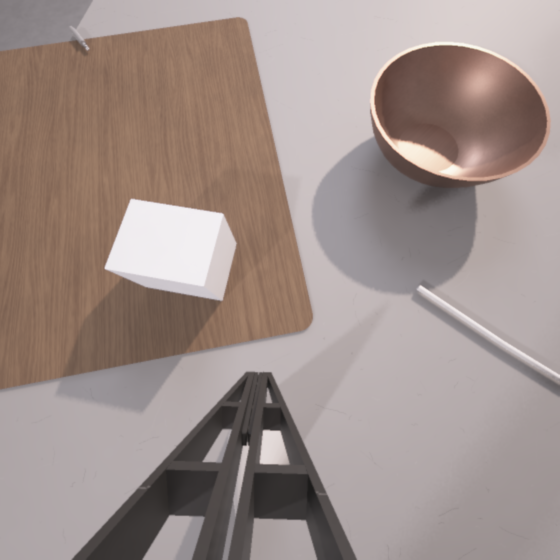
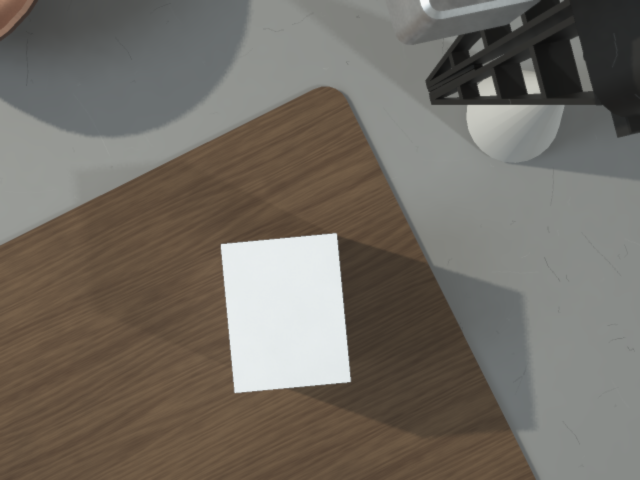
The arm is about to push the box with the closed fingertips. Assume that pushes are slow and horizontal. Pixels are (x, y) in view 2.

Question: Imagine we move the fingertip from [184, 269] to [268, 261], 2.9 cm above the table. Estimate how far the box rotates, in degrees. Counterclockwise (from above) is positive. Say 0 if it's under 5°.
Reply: -36
